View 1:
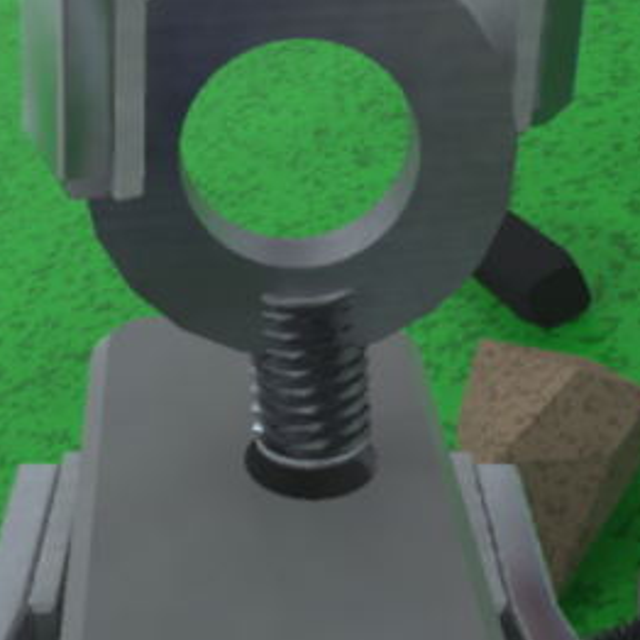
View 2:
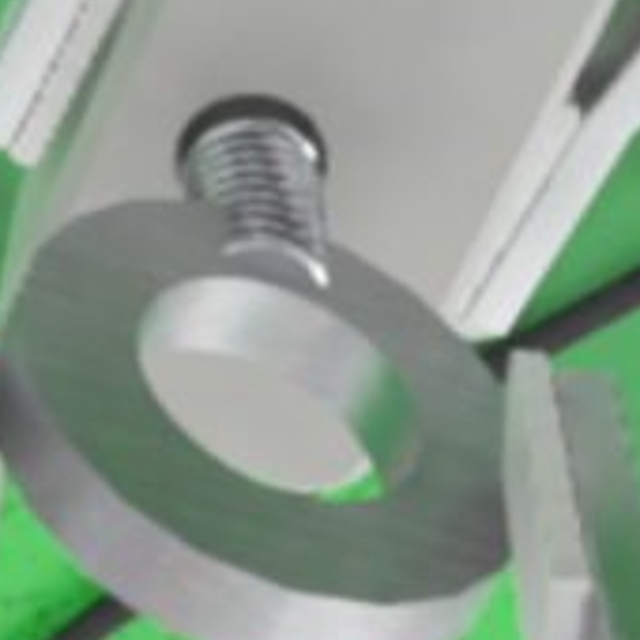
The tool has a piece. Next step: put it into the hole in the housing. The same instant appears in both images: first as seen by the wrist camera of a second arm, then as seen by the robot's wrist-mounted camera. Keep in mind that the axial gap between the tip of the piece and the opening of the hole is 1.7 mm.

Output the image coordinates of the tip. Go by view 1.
[313, 440]

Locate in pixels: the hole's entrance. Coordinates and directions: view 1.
[311, 459]

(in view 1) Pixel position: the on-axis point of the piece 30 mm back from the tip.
[289, 2]

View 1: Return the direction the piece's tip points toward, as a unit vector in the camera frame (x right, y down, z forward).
[0.06, 0.97, 0.25]

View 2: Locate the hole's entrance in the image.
[250, 162]

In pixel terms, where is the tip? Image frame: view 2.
[250, 172]

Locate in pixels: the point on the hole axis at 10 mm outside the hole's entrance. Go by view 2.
[250, 256]

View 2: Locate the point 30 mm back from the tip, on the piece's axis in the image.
[268, 557]

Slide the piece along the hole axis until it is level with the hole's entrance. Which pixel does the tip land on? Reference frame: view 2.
[250, 157]

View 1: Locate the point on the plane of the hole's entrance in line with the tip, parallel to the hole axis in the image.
[313, 461]

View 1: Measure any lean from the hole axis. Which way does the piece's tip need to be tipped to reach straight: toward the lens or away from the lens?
Away from the lens, by 3°.

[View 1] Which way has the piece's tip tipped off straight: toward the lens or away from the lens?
Toward the lens, by 3°.

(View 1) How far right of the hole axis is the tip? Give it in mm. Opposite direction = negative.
0

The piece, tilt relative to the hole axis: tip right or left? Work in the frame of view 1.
Right
